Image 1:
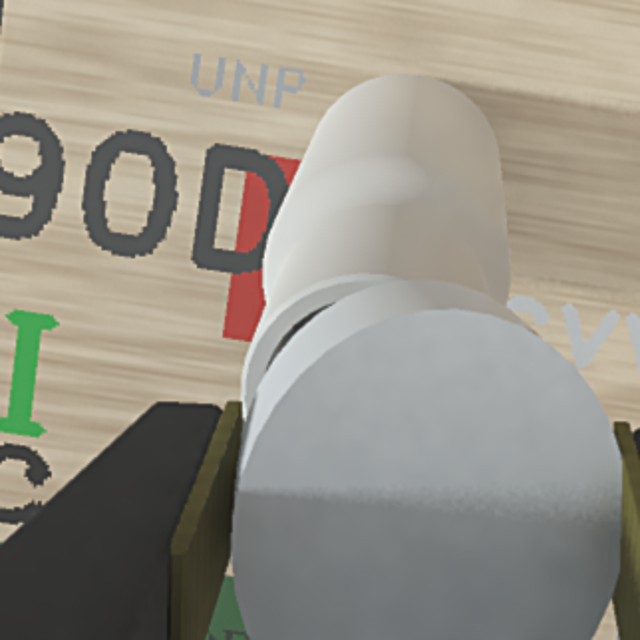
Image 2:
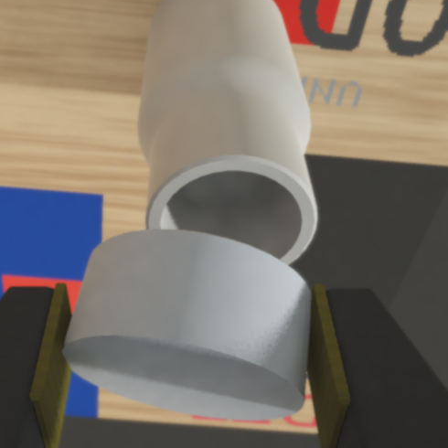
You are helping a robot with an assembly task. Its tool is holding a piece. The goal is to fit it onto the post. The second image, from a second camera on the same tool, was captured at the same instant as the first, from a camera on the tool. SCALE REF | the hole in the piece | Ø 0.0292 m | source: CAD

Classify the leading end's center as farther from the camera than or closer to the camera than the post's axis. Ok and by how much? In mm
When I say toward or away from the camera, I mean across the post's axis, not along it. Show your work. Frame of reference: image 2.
Image 2: leading end at (198, 285), post at (230, 226)
Image 1: leading end at (411, 457), post at (367, 396)
Let g be the gap along the axis, d the offset away from image 2's camera, and s the offset to the right in image 2
s ≈ -5.6 mm
In image 2 it looks 8.6 mm out along the axis: 0.68 g + 0.74 d + 0.03 s = 8.6
In image 1 it looks 4.7 mm out along the axis: 0.55 g - 0.82 d + 0.14 s = 4.7
Solving: g = 11.7 mm, d = 1.1 mm
So: 1.1 mm farther
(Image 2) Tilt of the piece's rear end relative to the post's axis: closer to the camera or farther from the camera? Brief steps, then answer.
If it were straight, the piece would be seen about 48° from end-on
It's seen about 66° from end-on
Its rear end leans 66 - 48 = 18° farther from the camera, so its leading end points closer to the camera
So: Farther
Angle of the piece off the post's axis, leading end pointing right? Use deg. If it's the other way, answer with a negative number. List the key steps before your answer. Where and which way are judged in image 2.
Leading end at (198, 285)
10 mm back along its center line: (186, 349)
If it were straight, that would be at (198, 339)
The difference has a component of 13.8 px left
At about 7.06 px/mm, that's 13.8 / 7.06 = 2.0 mm
Its rear end leans asin(2.0 / 10) = 12° that way, so its leading end points right
So: 12
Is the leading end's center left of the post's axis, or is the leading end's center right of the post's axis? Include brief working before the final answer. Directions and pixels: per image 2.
Leading end at (198, 285), post at (230, 226)
Gap along the axis ≈ 11.7 mm
Pushed straight on, it lands at (197, 233)
Its miss has a component of 33.8 px left
Scale that way ≈ 6.01 px/mm
Offset = 33.8 / 6.01 = 5.6 mm
So: Left
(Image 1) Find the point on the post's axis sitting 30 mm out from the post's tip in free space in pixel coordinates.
(330, 621)
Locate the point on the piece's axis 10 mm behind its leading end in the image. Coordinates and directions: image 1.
(427, 497)
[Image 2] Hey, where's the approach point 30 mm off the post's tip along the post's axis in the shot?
(243, 386)
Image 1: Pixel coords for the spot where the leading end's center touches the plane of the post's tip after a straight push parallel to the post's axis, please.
(417, 387)
